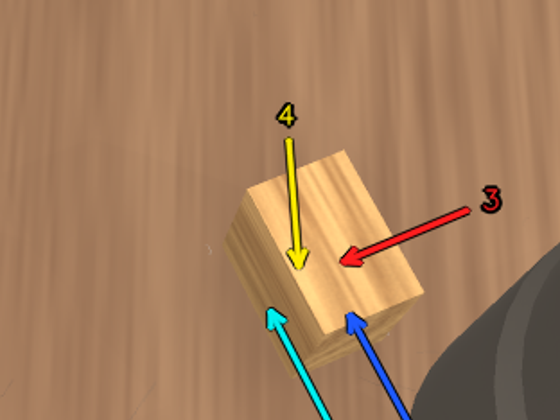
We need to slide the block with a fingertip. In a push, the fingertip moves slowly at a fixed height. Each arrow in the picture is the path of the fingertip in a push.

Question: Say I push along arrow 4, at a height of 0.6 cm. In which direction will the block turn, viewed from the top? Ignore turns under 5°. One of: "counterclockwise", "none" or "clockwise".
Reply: none
